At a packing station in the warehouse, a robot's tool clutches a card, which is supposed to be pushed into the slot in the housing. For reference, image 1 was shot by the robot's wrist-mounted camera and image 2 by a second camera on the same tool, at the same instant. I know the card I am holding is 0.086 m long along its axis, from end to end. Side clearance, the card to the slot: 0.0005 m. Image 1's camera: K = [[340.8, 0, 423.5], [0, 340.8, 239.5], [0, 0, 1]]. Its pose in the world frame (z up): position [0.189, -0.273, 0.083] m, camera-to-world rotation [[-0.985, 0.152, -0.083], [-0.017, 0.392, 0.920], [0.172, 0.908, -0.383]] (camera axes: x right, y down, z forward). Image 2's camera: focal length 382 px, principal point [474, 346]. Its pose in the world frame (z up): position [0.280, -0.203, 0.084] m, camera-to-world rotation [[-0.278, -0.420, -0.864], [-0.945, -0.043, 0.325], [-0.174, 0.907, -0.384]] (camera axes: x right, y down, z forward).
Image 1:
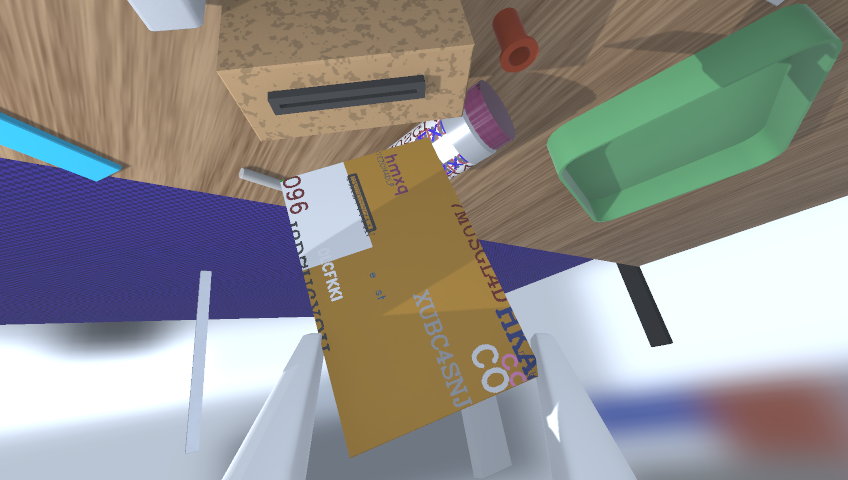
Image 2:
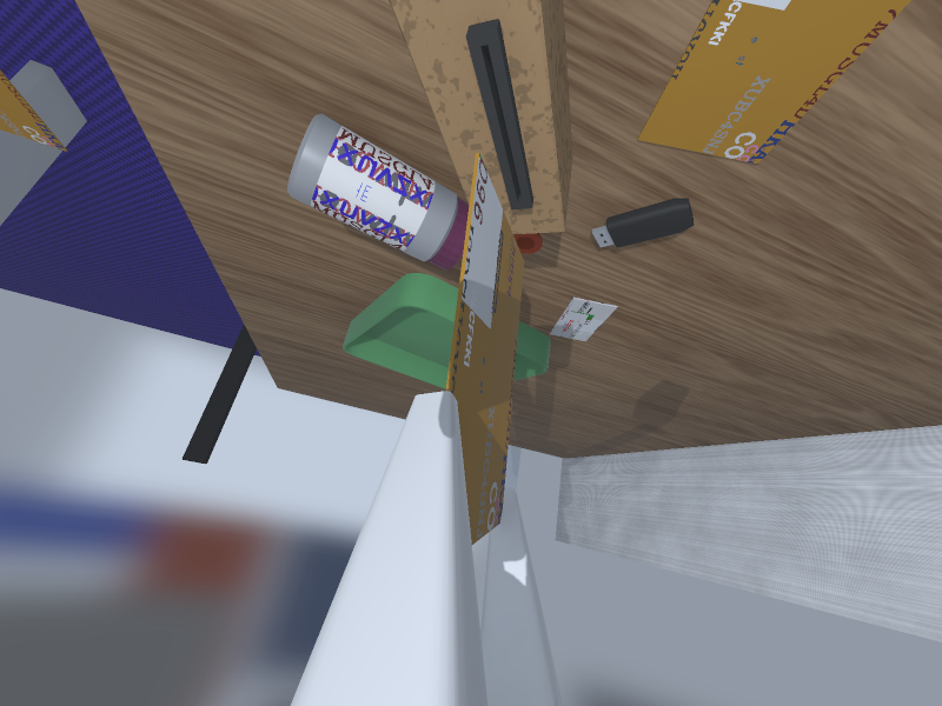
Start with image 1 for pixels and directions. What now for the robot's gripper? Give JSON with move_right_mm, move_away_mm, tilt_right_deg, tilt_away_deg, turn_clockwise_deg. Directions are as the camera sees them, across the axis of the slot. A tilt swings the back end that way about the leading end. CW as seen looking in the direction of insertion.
{"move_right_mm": 0.0, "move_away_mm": 4.7, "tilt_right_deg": -11, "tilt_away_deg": 2, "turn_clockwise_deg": 0}
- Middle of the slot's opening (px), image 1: [349, 98]
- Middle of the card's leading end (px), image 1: [356, 158]
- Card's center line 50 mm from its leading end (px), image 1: [404, 287]
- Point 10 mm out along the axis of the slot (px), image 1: [352, 117]
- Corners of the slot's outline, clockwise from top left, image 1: [280, 104], [416, 89], [416, 92], [281, 108]
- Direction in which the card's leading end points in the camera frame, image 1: [-0.36, -0.86, 0.37]
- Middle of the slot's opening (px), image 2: [505, 139]
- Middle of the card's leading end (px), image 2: [505, 219]
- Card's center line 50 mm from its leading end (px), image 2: [487, 393]
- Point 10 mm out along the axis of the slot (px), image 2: [501, 161]
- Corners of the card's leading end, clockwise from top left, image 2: [477, 156], [481, 156], [523, 259], [521, 259]
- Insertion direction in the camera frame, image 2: [0.17, -0.91, 0.38]
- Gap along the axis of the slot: 33.0 mm
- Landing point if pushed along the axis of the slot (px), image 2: [520, 138]
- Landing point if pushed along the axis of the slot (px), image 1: [348, 89]

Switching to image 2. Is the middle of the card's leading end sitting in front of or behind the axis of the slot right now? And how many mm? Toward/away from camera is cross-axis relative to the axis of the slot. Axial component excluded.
In front, 1.2 mm

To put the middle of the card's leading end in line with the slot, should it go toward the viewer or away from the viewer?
Away
